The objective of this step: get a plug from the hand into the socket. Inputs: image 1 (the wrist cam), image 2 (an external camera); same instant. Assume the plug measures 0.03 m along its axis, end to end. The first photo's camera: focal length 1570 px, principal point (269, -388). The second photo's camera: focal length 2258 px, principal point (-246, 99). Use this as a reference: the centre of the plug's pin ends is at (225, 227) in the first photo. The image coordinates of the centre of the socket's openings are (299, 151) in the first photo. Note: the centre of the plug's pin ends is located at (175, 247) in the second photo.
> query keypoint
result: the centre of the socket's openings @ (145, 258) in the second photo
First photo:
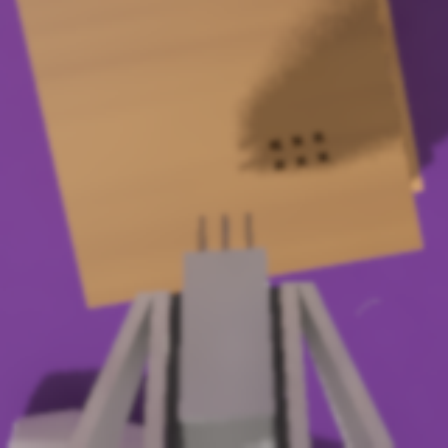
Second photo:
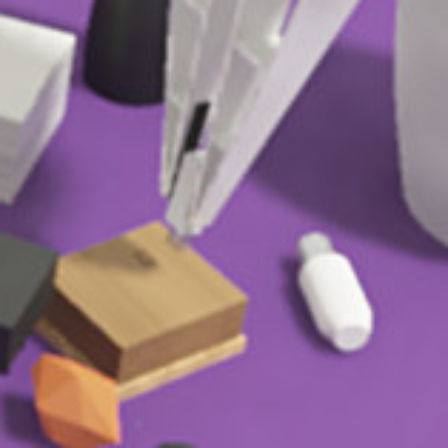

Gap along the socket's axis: 9.4 mm
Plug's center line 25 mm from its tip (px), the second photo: (198, 174)
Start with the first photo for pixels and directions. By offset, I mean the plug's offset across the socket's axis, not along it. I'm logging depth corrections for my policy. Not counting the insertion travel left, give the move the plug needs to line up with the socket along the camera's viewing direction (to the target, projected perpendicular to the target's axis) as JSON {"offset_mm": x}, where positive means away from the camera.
{"offset_mm": -3.7}
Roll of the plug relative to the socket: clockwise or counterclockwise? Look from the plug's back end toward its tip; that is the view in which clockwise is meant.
Clockwise
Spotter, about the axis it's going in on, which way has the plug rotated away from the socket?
Clockwise
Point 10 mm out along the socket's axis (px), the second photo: (150, 231)
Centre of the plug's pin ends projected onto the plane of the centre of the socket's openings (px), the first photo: (227, 182)
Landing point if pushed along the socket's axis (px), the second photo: (170, 273)
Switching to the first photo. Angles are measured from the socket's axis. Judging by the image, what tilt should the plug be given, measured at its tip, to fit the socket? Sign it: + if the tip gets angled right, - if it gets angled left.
2°
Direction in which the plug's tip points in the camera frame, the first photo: [-0.04, -0.29, 0.96]
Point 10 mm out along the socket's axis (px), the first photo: (301, 198)
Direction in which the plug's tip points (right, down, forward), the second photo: [-0.15, 0.85, 0.51]
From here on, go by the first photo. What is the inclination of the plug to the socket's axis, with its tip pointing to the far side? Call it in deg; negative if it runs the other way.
-7
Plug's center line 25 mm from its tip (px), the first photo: (228, 404)
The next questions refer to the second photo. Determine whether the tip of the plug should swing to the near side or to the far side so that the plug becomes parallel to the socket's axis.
Far side
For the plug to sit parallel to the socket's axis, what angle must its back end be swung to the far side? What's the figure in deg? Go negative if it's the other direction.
-6
